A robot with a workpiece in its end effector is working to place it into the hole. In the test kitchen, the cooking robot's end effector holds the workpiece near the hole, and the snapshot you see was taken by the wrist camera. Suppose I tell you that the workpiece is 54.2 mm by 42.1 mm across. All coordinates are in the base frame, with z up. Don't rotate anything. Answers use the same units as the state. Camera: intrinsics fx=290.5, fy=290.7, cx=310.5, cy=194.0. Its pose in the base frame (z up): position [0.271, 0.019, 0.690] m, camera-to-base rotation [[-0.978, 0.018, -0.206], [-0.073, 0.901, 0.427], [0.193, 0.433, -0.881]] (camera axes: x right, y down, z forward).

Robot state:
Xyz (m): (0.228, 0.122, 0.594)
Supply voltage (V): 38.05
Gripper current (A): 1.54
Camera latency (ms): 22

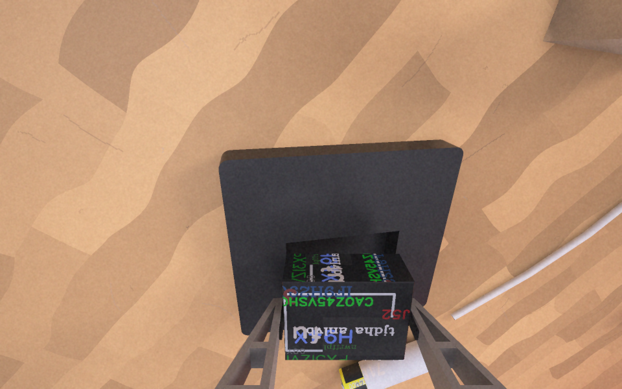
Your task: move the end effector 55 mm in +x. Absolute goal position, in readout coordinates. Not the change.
(0.283, 0.122, 0.594)
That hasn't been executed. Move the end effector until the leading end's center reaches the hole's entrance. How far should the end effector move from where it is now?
(-0.004, 0.000, -0.012)
